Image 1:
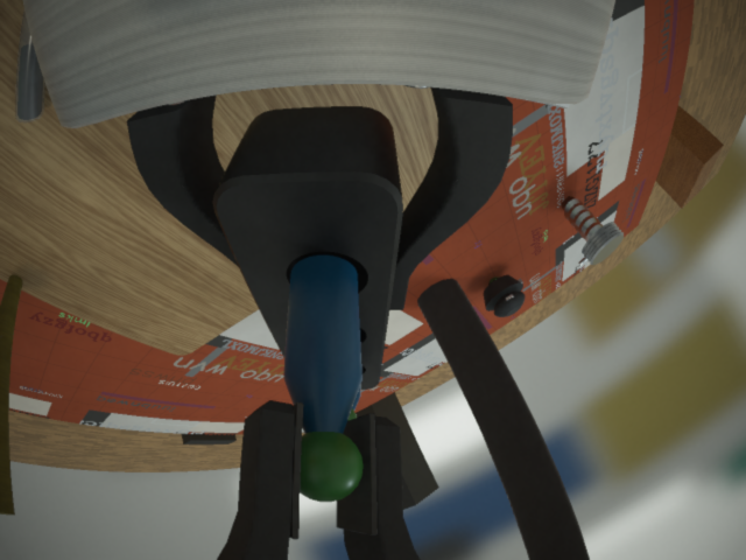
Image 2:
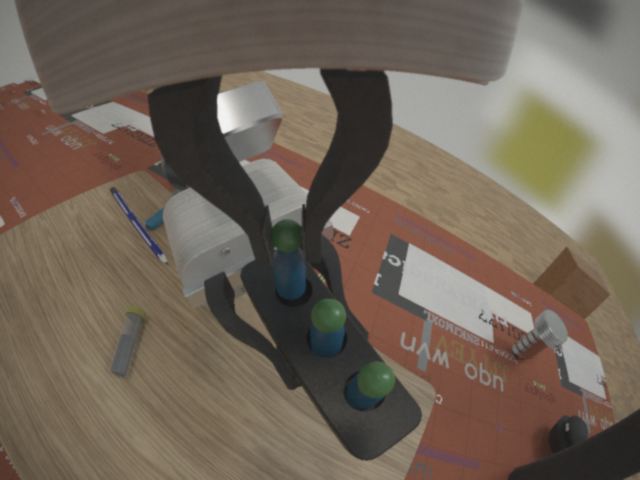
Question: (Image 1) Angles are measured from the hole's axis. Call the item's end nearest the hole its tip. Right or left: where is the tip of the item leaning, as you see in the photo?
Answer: left

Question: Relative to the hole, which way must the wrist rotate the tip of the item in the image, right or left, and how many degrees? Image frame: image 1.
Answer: Right, 3 degrees

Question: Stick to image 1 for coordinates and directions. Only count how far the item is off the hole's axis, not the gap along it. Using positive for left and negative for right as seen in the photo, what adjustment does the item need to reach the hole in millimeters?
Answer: -0.7 mm

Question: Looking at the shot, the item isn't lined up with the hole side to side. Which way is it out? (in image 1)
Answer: Left

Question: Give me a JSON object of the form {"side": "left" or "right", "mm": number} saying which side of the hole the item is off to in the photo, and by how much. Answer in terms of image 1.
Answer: {"side": "left", "mm": 0.7}

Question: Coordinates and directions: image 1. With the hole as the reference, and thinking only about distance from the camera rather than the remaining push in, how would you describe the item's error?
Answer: Closer to the camera than the target

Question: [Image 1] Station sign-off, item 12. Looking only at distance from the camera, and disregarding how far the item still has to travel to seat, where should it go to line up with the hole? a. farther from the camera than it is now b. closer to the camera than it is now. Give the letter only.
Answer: a
